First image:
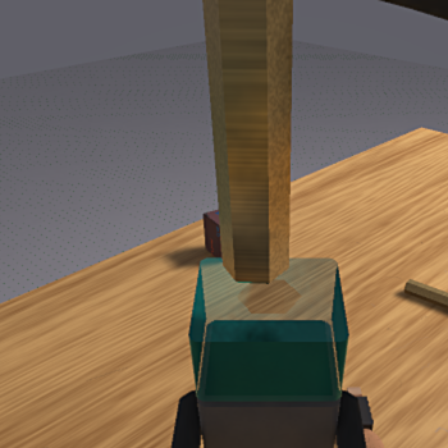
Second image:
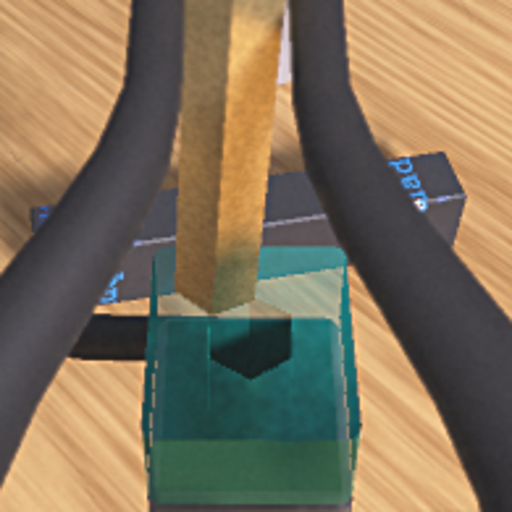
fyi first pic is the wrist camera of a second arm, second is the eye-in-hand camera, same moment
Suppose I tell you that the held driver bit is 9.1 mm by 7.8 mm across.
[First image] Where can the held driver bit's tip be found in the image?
(255, 270)
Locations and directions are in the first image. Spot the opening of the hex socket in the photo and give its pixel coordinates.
(268, 296)
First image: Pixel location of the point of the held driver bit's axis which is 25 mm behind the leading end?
(249, 61)
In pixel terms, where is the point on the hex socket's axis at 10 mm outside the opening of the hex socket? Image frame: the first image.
(268, 236)
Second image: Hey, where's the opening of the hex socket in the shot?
(250, 335)
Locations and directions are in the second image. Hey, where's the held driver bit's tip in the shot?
(216, 280)
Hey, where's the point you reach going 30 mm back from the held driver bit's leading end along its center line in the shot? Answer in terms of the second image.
(232, 55)
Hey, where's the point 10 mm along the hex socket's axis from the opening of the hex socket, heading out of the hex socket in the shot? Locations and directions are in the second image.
(251, 274)
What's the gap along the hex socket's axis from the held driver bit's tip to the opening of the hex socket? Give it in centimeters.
0.68 cm
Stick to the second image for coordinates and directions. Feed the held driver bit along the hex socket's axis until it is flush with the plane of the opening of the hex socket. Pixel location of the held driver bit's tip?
(217, 320)
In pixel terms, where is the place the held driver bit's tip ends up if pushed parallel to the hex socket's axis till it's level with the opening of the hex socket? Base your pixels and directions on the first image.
(256, 309)
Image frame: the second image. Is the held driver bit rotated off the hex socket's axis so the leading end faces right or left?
Left
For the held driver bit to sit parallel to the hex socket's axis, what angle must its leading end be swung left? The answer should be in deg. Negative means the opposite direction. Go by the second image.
-3.1
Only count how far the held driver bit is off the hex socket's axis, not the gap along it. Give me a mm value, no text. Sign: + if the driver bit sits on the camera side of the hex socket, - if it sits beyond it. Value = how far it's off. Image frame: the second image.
-1.8
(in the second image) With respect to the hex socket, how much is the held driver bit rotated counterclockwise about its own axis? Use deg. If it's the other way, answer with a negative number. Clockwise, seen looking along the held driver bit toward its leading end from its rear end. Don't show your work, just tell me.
-5.3
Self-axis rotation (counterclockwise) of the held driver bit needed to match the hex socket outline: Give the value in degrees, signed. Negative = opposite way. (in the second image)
5.3
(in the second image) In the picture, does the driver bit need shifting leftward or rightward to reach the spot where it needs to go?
It needs shifting rightward.
